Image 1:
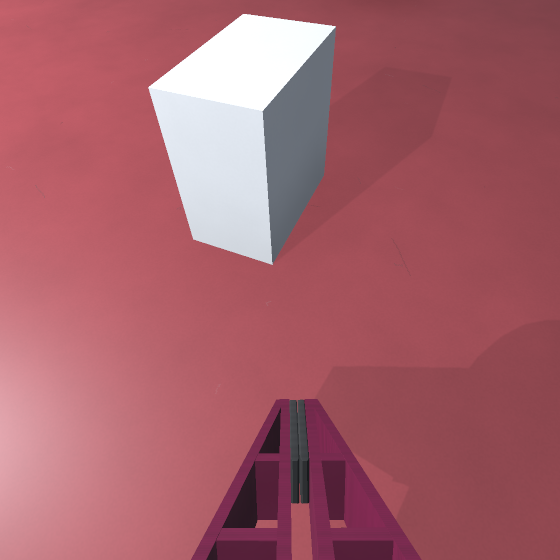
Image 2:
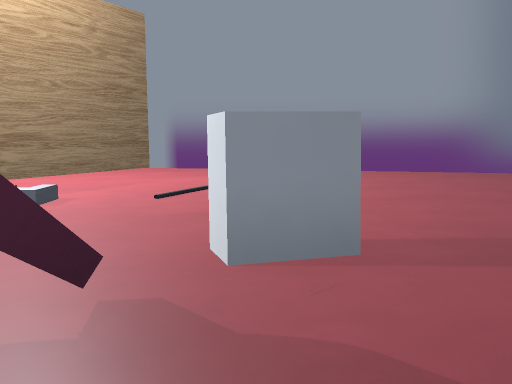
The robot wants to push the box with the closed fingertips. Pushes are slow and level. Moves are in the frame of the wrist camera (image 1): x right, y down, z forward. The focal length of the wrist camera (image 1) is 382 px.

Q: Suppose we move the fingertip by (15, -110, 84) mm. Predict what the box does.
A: It slides, and turns counterclockwise by about 5° (seen from above).

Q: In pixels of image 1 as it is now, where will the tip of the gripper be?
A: (318, 144)

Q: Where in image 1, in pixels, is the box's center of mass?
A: (258, 142)

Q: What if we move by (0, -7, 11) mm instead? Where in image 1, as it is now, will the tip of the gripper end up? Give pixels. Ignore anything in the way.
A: (295, 382)

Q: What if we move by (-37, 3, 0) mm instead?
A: (169, 427)
